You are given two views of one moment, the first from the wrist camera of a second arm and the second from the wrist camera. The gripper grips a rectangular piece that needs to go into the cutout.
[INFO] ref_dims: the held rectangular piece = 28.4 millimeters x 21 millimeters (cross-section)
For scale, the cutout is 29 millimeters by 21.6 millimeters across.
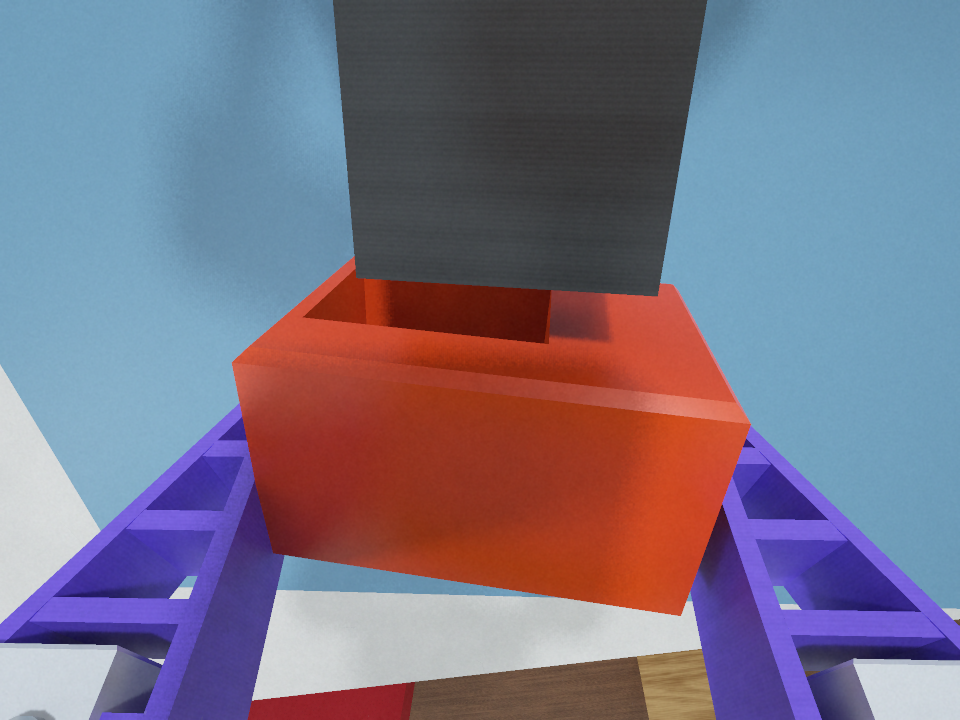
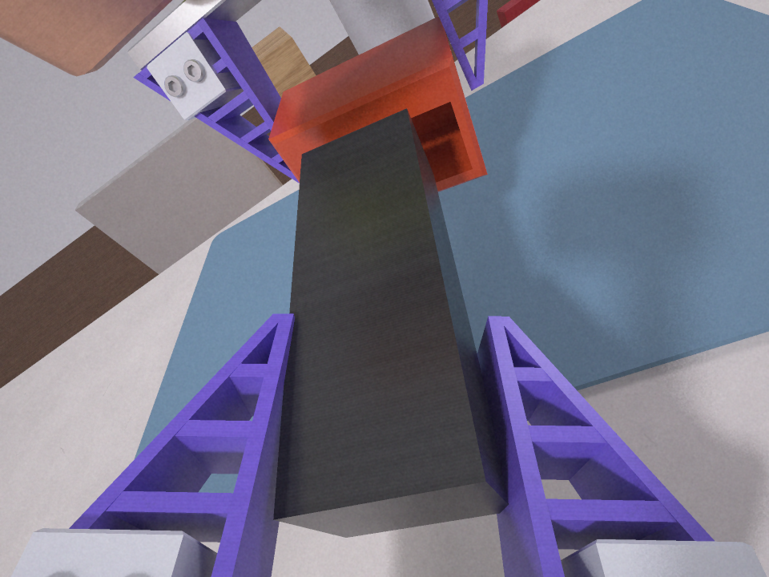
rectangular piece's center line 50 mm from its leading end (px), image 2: [385, 325]
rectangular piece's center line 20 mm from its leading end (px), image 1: [521, 52]
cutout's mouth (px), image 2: [412, 157]
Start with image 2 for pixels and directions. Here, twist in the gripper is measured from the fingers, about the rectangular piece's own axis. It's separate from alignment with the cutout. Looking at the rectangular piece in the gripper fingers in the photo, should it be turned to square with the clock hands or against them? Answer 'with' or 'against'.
with
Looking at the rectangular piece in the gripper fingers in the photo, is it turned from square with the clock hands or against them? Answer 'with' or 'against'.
against
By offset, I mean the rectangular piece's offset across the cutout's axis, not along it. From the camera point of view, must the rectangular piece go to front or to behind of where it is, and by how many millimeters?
To behind, 3.5 mm
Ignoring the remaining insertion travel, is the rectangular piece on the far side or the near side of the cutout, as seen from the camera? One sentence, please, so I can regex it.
It is on the near side.
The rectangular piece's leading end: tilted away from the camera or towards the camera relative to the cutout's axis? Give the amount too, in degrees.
towards, 2°
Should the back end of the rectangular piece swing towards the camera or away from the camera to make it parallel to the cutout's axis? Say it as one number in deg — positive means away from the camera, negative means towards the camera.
-2
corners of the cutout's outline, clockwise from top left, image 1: [302, 317], [363, 261], [552, 279], [548, 344]
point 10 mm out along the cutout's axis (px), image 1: [443, 221]
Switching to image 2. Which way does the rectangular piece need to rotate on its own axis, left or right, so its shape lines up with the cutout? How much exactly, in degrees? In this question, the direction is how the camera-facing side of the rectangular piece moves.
left, 1°
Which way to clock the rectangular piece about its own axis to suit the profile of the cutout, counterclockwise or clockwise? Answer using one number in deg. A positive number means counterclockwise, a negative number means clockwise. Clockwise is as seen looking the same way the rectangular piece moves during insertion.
1
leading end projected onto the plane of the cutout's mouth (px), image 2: [370, 147]
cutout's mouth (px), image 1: [441, 296]
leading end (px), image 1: [512, 259]
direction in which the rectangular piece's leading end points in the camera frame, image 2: [-0.08, -0.78, 0.62]
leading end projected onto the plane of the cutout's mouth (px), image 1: [506, 326]
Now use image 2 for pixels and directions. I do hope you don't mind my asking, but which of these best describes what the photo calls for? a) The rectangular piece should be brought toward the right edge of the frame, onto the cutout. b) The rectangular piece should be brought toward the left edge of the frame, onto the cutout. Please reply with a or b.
a
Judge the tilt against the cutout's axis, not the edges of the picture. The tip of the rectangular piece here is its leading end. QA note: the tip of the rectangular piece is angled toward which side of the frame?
Left
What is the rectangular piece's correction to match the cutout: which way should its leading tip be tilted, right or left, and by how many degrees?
Right, 4 degrees
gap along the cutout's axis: 8.3 mm
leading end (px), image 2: [370, 165]
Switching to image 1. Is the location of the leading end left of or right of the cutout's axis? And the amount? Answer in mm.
right, 8.3 mm
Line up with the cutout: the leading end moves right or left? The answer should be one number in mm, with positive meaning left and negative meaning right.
8.3
